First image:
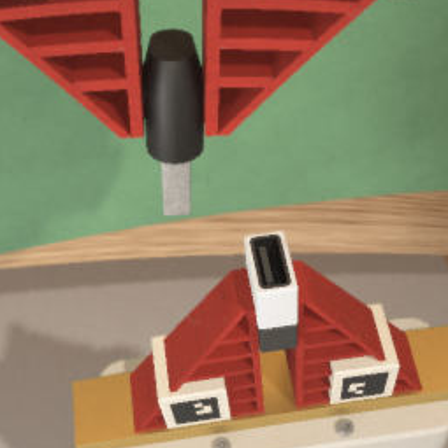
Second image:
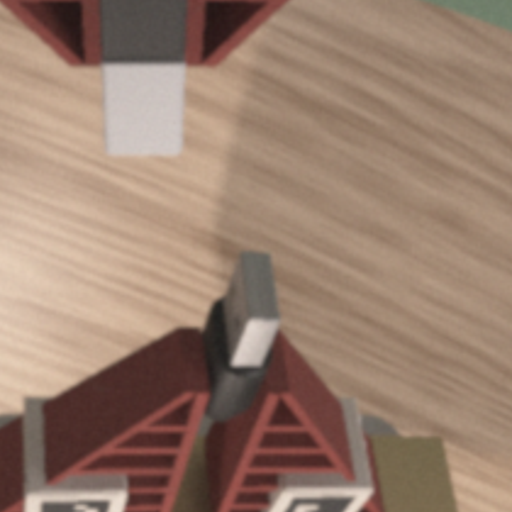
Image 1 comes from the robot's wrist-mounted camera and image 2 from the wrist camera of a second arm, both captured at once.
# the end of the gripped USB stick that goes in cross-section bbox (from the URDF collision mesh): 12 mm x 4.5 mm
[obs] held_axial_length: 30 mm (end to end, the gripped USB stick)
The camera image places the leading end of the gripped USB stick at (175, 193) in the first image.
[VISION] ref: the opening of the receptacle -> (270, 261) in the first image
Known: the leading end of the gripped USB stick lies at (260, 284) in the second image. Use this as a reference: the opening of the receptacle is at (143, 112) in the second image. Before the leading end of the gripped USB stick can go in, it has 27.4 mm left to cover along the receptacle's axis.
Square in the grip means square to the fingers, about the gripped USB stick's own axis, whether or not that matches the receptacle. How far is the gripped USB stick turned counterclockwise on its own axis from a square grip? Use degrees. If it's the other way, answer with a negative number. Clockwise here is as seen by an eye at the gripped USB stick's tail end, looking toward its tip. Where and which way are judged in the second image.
1
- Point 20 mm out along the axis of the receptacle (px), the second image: (143, 229)

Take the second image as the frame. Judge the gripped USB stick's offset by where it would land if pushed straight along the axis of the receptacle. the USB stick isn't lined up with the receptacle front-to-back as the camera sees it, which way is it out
forward, toward the camera

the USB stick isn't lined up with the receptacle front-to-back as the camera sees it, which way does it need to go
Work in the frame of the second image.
back, away from the camera
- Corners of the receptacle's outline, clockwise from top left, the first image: (252, 240), (276, 236), (288, 283), (263, 286)

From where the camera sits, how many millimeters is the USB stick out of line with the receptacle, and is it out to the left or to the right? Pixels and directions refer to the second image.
16.3 mm, to the right

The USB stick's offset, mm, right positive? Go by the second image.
16.3 mm
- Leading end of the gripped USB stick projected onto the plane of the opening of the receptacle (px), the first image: (195, 284)
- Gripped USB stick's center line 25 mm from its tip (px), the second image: (223, 377)
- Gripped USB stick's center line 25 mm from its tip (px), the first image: (172, 71)
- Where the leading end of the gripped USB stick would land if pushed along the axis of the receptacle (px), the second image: (281, 131)
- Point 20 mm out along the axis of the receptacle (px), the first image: (266, 195)

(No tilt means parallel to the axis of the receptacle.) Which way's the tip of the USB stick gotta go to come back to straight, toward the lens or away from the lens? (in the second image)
Away

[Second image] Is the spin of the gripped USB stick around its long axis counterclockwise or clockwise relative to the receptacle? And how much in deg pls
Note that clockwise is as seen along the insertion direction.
Clockwise, 4°
